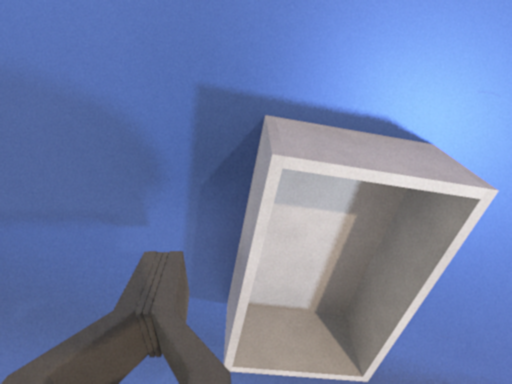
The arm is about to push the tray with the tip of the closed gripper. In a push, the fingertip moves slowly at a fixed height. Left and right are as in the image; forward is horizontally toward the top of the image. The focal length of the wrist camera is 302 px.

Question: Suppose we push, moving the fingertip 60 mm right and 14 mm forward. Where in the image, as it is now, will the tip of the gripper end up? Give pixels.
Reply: (320, 244)

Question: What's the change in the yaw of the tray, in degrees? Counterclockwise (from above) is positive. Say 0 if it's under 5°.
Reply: -21

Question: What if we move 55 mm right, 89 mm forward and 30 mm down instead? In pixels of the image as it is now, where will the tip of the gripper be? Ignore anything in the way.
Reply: (312, 13)

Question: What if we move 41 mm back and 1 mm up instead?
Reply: (180, 337)
